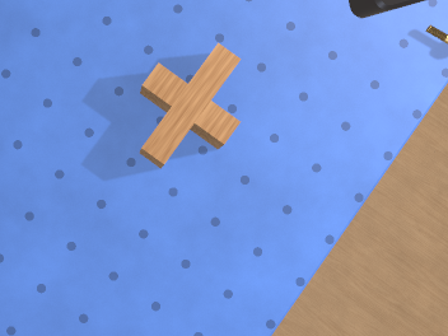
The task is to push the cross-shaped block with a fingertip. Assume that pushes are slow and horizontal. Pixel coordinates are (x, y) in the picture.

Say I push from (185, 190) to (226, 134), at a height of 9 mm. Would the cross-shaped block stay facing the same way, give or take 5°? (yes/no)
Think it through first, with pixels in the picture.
In the picture, it goes mostly up.
The center of mass is at (188, 107).
The push's line passes right of the center of mass.
Pushing up, right of the center of mass, turns it counterclockwise.
Answer: no
